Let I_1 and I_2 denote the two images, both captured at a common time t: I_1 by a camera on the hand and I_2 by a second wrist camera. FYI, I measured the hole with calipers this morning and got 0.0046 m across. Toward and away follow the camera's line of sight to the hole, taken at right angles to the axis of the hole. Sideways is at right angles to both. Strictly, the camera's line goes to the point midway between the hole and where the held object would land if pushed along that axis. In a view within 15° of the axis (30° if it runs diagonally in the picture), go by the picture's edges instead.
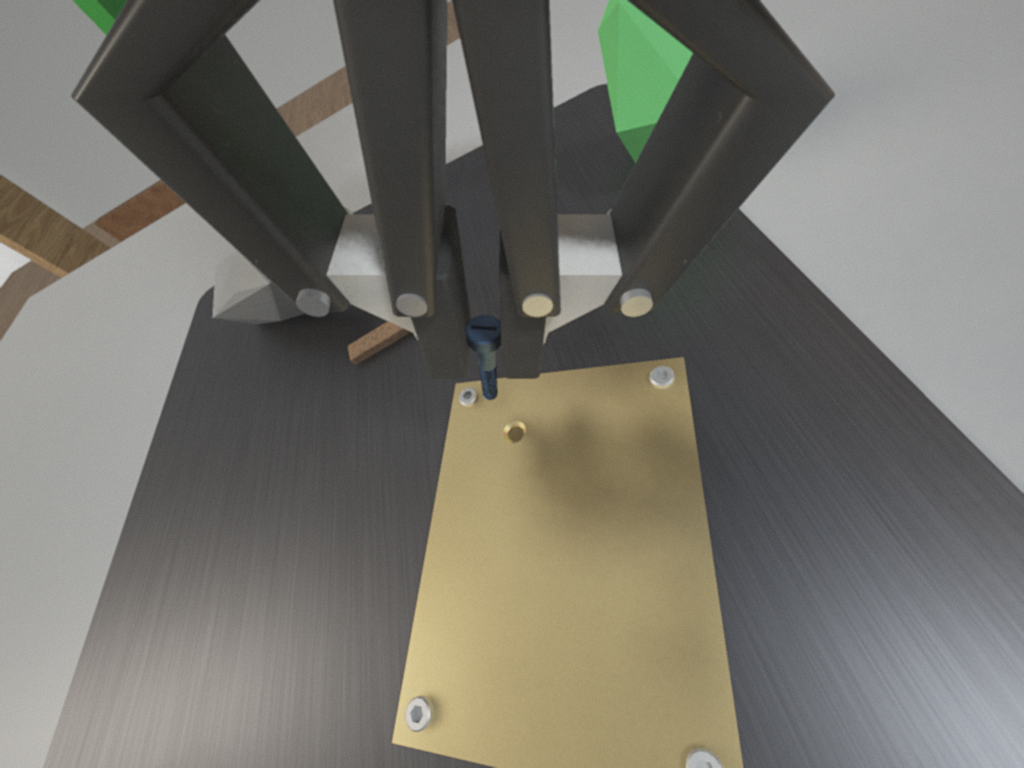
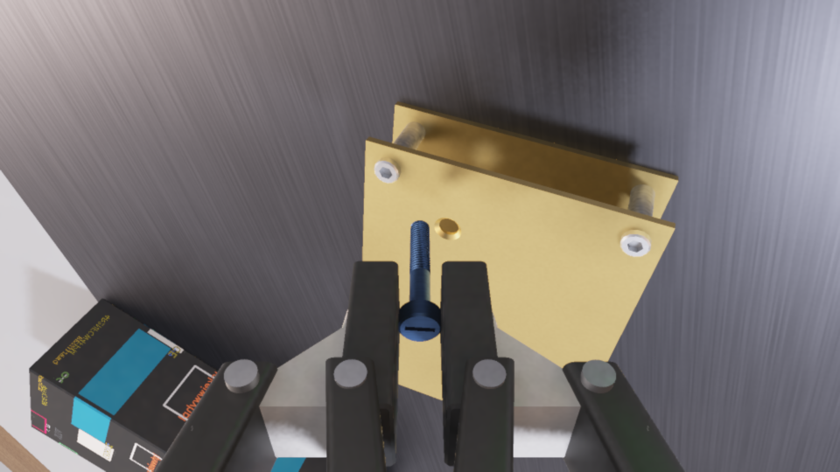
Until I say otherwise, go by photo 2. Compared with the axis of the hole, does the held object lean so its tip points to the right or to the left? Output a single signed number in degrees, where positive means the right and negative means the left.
-19
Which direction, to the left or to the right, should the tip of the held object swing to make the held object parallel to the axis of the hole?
right
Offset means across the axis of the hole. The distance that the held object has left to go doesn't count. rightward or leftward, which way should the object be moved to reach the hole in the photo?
rightward
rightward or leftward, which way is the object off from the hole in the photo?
leftward
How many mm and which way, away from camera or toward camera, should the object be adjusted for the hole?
6 mm away from the camera.
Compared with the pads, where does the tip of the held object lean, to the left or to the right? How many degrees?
0°
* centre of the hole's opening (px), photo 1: [514, 432]
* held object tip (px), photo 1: [490, 394]
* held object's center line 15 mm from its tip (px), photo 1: [487, 361]
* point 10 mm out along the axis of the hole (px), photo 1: [500, 415]
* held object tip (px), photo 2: [419, 227]
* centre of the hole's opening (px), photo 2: [447, 228]
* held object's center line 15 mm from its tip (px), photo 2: [419, 279]
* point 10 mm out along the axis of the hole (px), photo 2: [432, 257]
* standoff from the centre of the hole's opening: 9 mm
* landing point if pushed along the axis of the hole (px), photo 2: [434, 200]
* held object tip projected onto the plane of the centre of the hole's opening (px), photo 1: [503, 410]
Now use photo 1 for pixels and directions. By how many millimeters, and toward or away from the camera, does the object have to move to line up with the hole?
8 mm toward the camera.
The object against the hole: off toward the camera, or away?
away
